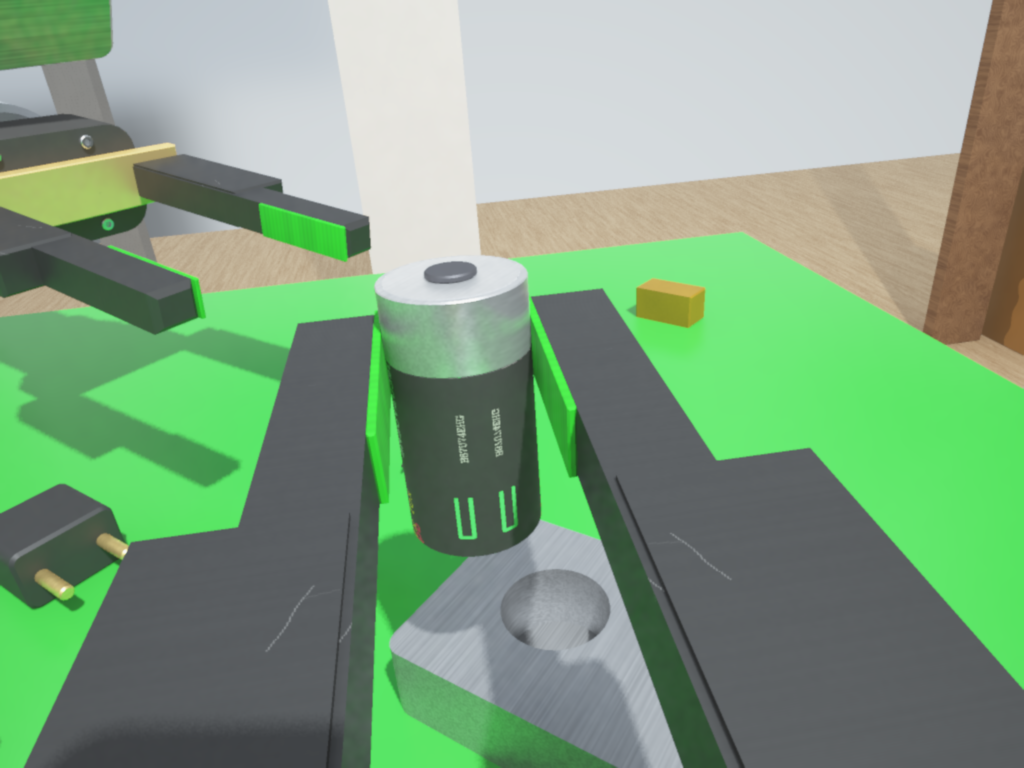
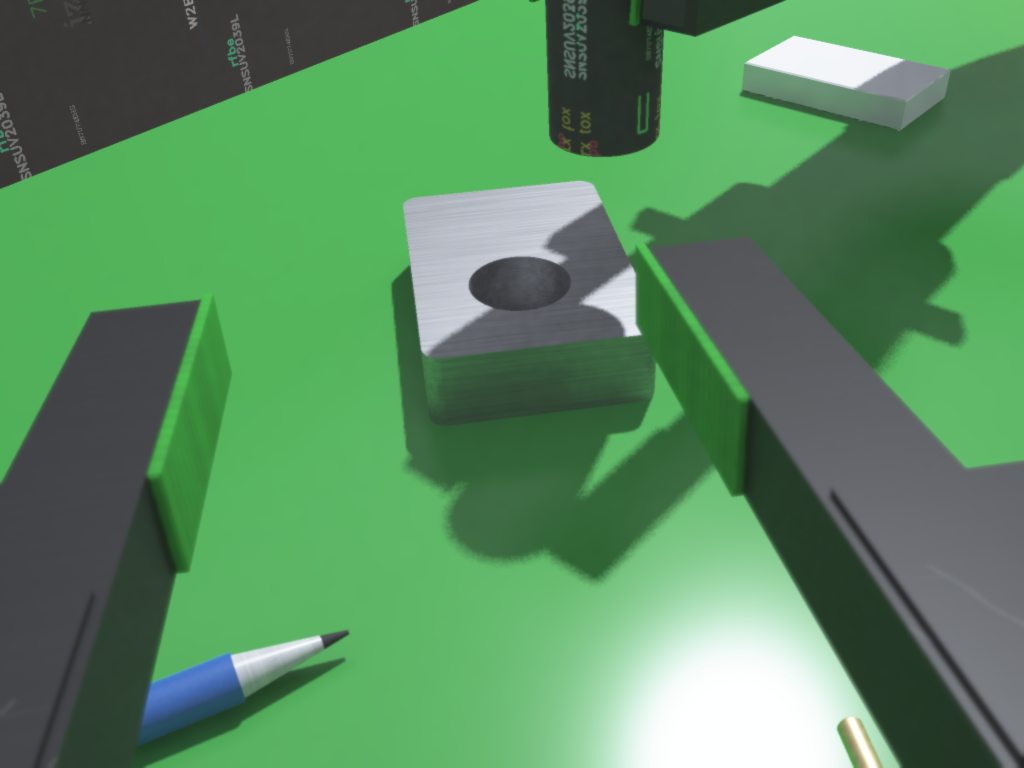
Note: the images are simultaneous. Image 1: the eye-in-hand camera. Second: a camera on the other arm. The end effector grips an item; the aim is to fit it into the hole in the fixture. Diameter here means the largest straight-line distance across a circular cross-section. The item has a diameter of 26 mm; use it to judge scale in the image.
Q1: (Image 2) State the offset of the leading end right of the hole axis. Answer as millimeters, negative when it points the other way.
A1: +21.4
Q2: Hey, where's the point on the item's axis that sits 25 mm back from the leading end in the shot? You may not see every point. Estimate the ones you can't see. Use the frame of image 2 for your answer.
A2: (604, 27)
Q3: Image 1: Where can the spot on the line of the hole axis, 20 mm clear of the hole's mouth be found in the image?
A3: (551, 542)
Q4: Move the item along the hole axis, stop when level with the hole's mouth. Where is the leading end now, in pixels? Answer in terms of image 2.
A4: (601, 281)
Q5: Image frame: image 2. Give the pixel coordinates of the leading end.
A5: (604, 134)
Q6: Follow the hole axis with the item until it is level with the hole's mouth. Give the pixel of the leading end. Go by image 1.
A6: (493, 660)
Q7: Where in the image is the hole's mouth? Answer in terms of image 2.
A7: (519, 282)
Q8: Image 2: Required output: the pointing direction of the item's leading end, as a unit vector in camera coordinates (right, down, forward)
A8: [0.05, 0.79, 0.62]
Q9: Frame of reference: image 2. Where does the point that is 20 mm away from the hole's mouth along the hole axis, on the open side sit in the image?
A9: (516, 214)
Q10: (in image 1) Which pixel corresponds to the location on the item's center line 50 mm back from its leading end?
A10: (450, 275)
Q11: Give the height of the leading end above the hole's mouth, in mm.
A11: 40.9 mm
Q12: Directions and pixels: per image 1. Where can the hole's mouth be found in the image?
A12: (555, 606)
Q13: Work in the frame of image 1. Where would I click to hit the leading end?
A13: (477, 515)
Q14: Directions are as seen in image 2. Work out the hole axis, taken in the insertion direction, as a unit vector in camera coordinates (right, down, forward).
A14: [0.04, 0.79, 0.61]
